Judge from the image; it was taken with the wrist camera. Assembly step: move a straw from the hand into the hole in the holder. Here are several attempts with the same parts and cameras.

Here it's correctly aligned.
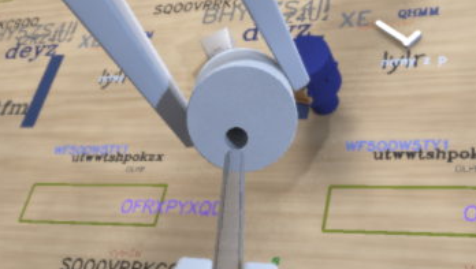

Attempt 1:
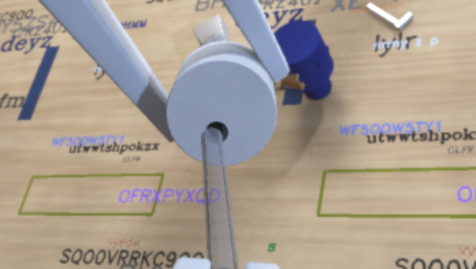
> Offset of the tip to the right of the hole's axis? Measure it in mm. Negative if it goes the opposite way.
-1

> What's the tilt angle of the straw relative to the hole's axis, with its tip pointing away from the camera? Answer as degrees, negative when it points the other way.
-3

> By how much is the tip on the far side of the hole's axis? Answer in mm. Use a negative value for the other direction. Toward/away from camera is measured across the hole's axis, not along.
-6

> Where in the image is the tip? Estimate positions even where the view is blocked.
(211, 137)

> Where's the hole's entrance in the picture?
(216, 132)

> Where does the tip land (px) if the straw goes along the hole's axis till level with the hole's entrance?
(215, 115)

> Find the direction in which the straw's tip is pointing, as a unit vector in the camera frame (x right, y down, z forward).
[-0.07, -0.30, 0.95]

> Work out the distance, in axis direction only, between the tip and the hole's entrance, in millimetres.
25

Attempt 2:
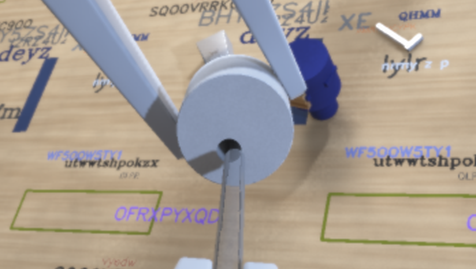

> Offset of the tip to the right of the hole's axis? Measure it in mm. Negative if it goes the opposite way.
2

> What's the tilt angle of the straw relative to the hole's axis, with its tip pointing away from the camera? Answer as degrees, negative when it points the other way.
0

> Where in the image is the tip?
(234, 158)

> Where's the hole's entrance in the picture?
(229, 150)

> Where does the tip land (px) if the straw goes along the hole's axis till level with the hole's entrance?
(235, 150)

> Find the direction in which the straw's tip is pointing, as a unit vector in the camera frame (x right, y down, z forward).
[0.01, -0.21, 0.98]

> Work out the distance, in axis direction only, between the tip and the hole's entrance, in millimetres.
8

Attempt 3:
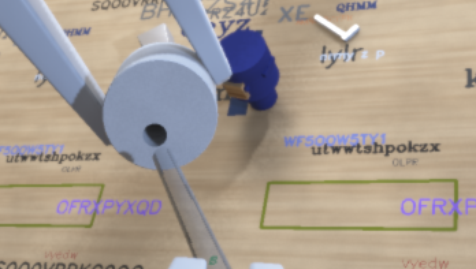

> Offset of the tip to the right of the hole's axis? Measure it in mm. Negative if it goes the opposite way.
4

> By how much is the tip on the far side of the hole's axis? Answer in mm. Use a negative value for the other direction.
1

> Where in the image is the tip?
(163, 157)

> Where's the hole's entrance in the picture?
(154, 135)

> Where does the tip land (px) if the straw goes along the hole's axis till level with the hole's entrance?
(165, 141)

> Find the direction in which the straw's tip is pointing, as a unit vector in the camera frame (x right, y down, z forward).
[-0.24, -0.22, 0.94]

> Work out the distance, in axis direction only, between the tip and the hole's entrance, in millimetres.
17

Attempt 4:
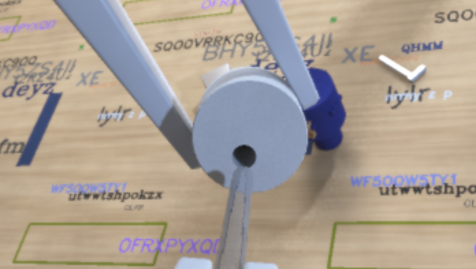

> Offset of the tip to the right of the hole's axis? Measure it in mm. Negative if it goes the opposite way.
0

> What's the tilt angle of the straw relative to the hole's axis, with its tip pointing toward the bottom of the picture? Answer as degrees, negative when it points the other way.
0

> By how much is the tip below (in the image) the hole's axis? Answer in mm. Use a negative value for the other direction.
4

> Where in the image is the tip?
(242, 176)

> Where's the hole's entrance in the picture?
(244, 156)

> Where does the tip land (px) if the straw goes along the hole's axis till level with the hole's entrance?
(243, 167)

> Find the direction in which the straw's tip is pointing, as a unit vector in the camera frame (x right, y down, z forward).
[0.04, -0.15, 0.99]

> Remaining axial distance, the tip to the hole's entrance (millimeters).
Hard to tell when looking along the axis: about 2 to 28 mm. A look from the side would settle it.

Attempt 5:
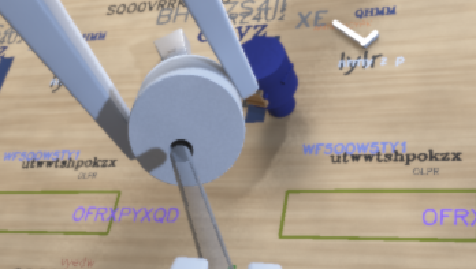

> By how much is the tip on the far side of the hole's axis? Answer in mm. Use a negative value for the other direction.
-2

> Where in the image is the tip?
(180, 155)

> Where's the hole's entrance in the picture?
(181, 150)

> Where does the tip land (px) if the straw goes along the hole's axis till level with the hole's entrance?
(181, 145)

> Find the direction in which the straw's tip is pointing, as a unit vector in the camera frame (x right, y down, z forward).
[-0.18, -0.23, 0.96]

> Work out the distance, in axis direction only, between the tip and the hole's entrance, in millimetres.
10

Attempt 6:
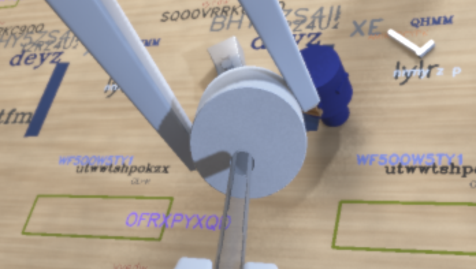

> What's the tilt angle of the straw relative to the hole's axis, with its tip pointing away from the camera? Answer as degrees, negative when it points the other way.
0

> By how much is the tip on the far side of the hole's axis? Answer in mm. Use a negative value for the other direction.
-4

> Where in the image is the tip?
(242, 159)

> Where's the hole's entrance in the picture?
(242, 163)

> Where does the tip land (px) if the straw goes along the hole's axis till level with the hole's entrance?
(242, 152)

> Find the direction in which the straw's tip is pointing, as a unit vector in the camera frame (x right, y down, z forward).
[0.03, -0.21, 0.98]

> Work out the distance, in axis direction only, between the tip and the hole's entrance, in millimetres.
7

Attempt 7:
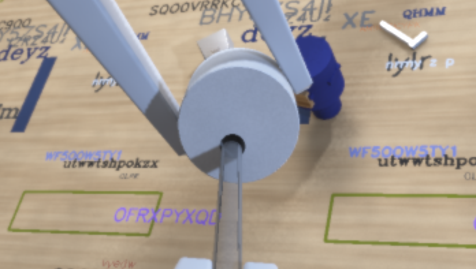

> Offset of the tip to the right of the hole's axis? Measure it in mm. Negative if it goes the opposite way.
0

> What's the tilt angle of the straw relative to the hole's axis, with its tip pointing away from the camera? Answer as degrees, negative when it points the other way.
-2

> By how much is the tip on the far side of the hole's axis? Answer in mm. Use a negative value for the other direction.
1

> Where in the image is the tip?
(231, 150)

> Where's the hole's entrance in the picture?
(232, 146)

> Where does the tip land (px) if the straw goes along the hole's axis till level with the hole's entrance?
(231, 150)

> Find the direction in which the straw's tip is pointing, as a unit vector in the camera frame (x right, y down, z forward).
[0.00, -0.25, 0.97]

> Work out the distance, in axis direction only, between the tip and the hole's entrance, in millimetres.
0
